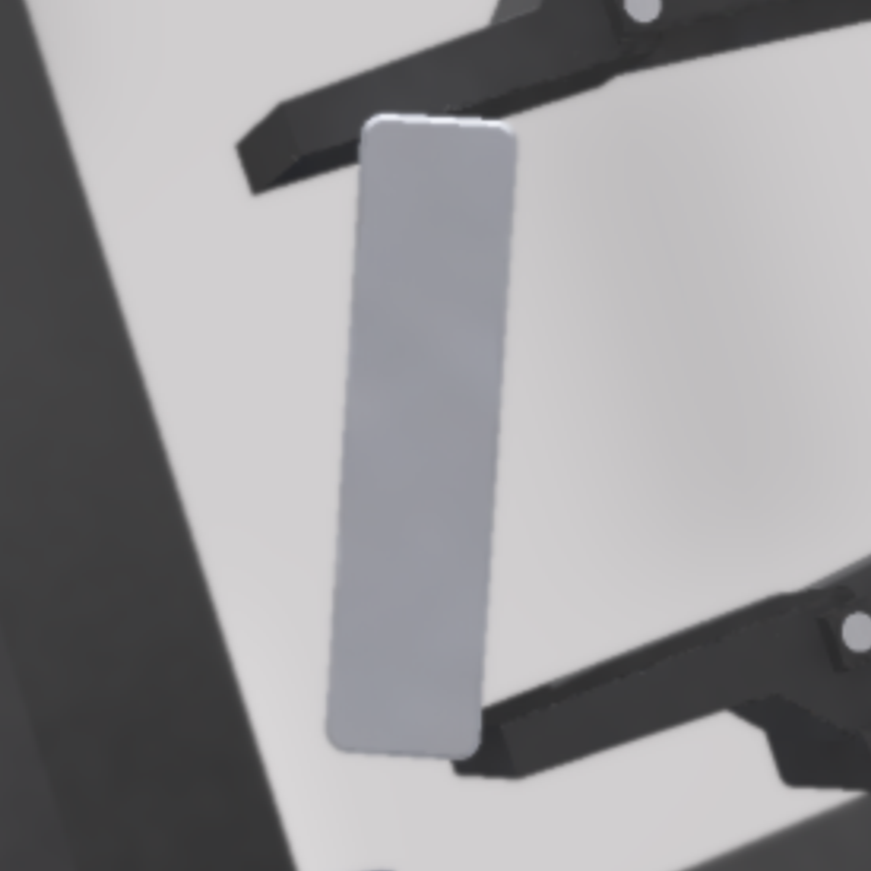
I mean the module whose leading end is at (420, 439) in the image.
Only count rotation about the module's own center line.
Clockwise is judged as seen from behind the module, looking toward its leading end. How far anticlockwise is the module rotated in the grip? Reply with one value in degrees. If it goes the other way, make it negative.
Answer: +23
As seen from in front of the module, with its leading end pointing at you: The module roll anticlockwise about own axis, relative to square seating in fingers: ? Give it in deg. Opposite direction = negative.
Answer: -23
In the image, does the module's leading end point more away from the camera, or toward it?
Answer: Toward
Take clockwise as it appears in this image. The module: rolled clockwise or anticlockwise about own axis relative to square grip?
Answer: Clockwise
